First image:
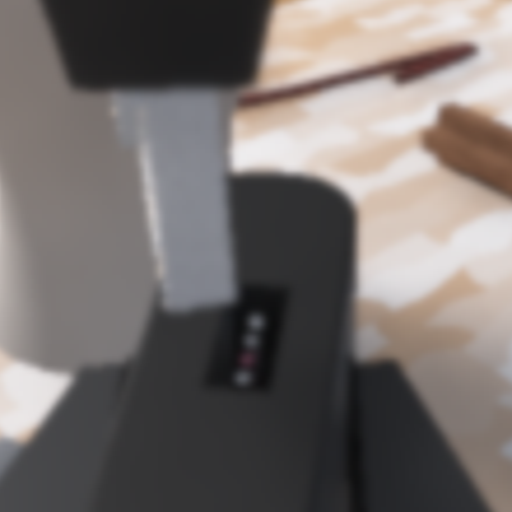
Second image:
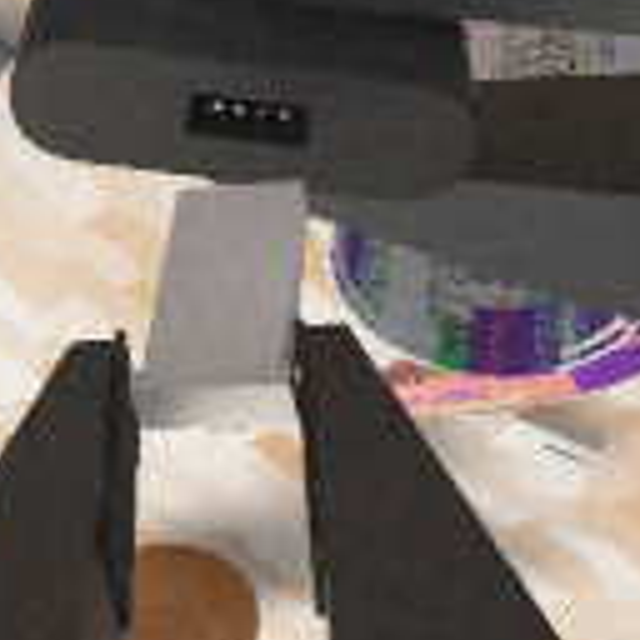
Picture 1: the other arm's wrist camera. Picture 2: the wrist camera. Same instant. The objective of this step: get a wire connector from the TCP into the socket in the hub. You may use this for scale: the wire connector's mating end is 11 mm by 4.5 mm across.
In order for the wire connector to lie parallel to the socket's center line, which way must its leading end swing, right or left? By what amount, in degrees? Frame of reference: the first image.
left, 1.1 degrees
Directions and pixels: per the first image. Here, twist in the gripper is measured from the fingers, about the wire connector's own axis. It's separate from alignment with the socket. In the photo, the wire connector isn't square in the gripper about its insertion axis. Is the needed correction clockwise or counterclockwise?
Clockwise
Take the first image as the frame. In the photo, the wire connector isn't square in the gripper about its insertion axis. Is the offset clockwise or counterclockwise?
Counterclockwise
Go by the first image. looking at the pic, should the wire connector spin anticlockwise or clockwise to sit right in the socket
clockwise
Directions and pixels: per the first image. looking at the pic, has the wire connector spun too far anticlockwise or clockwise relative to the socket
anticlockwise
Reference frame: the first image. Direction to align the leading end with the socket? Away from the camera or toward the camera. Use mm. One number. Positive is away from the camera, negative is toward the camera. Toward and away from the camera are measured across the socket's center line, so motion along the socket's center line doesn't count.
-0.6
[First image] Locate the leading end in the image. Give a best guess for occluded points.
x=191, y=262
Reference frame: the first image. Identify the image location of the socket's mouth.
x=248, y=334
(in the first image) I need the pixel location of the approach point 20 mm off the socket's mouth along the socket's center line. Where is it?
x=235, y=99
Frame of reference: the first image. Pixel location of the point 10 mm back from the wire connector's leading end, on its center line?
x=176, y=137
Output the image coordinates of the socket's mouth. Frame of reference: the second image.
x=250, y=121
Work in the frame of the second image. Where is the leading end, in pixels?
x=244, y=201
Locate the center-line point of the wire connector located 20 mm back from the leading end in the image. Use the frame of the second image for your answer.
x=217, y=379
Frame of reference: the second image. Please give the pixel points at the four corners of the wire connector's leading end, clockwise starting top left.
x=178, y=186, x=301, y=178, x=309, y=215, x=189, y=223
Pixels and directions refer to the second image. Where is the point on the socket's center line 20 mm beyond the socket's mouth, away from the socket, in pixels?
x=243, y=280
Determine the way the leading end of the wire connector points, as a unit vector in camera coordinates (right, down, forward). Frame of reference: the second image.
[0.08, -0.71, 0.70]
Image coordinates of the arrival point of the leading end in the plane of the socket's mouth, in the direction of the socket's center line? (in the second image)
x=246, y=152
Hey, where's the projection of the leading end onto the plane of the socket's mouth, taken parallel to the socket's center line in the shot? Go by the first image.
x=198, y=332
